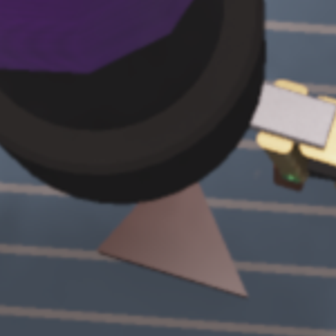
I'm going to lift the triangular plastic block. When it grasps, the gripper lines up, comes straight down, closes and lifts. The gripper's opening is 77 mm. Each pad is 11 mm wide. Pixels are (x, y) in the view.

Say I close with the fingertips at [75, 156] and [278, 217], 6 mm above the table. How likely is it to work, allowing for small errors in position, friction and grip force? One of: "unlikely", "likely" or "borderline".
borderline
